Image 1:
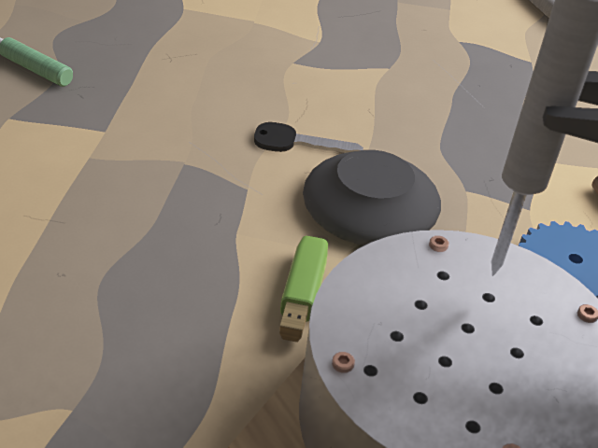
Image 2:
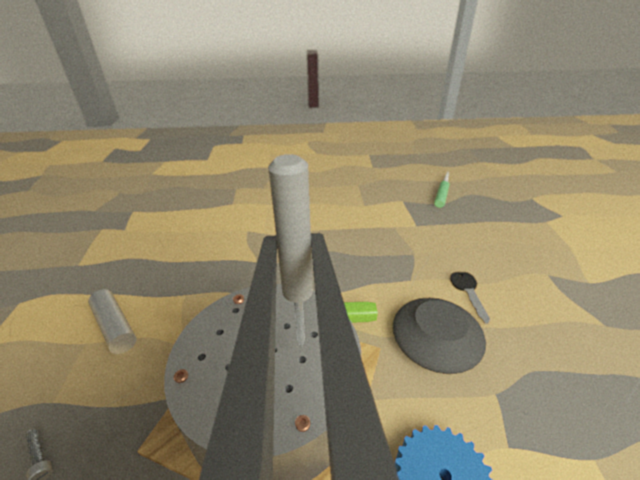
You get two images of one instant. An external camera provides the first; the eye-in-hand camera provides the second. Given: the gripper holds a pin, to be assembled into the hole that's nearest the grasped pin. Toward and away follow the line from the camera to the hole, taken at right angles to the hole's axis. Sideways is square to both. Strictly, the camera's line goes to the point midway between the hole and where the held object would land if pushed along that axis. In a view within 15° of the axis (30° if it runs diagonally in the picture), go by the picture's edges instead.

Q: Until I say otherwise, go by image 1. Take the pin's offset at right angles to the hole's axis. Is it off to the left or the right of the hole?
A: left
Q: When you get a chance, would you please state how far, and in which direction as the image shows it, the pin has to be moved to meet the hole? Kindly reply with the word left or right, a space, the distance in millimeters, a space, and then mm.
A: right 0.9 mm
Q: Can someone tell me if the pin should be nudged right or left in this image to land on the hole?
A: It should be nudged right.
